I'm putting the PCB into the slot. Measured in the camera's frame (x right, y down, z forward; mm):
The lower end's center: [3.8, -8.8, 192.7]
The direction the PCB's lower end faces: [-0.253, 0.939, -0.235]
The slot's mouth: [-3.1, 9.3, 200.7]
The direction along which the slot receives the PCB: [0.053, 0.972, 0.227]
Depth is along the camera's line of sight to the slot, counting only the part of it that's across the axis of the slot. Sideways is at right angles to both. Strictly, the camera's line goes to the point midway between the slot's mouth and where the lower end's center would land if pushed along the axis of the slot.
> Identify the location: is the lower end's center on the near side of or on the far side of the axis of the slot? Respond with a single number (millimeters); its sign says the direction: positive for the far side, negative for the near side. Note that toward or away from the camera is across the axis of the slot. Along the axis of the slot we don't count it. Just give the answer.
-3.7
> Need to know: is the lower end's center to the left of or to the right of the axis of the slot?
right
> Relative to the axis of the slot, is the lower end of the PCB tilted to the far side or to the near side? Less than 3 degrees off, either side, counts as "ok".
near side
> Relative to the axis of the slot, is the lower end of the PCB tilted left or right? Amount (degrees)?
18 degrees left
